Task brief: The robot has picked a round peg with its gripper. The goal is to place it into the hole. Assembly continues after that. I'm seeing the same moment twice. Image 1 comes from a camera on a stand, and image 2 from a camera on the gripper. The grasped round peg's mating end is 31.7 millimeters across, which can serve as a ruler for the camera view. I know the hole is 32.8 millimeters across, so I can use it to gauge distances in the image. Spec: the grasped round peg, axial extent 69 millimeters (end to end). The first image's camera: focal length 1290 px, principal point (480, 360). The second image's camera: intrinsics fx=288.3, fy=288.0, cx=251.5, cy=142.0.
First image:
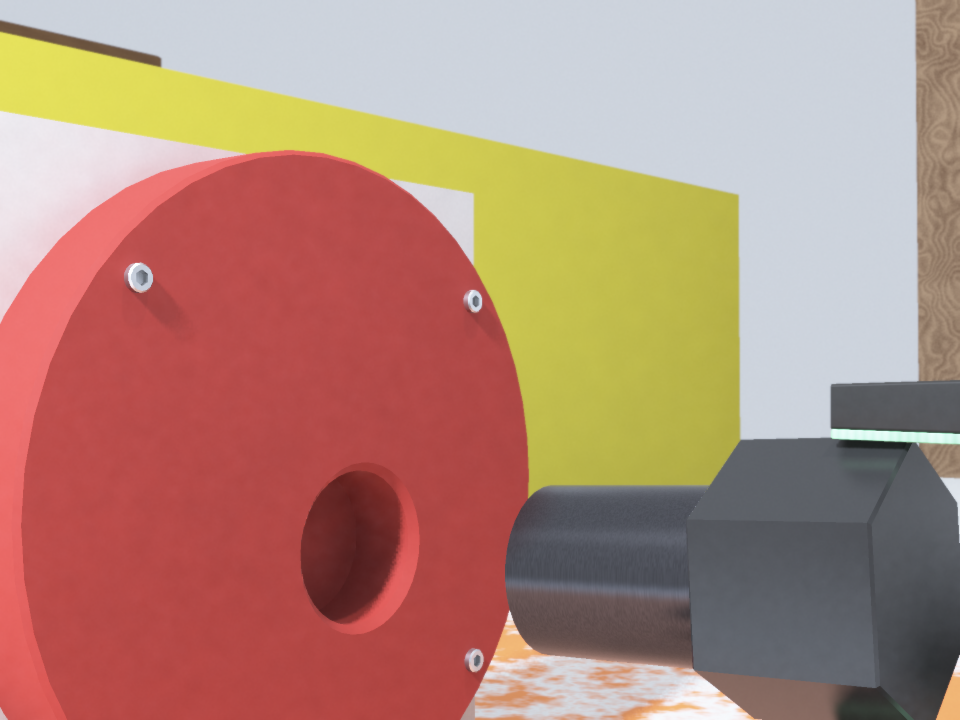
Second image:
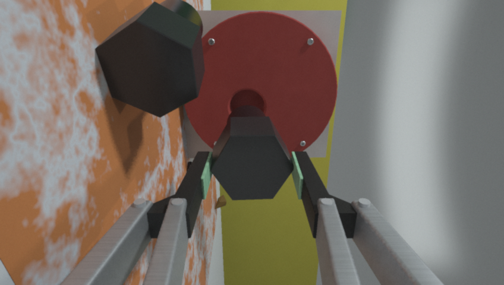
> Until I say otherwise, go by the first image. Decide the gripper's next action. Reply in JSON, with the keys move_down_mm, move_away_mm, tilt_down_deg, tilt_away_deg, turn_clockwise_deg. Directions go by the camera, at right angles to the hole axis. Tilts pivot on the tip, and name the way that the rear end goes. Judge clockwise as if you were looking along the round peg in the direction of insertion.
{"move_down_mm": 0.0, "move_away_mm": 0.3, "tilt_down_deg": 3, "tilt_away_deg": -1, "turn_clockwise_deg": 0}
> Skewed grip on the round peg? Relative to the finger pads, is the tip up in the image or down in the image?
Down
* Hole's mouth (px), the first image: (362, 547)
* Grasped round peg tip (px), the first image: (554, 569)
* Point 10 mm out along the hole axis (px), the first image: (397, 551)
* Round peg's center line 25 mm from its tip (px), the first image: (672, 574)
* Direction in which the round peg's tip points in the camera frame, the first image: [-0.80, 0.06, 0.60]
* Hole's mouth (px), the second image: (247, 107)
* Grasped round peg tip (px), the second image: (247, 124)
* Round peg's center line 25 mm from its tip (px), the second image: (248, 137)
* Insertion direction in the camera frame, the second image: [-0.01, -0.39, 0.92]
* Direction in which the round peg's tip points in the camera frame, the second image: [-0.06, -0.41, 0.91]
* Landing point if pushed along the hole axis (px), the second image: (247, 107)
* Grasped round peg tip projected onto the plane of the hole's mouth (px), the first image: (361, 547)
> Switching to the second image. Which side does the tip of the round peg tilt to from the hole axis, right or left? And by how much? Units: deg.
3 degrees left
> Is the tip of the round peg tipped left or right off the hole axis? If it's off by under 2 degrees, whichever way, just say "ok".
Left
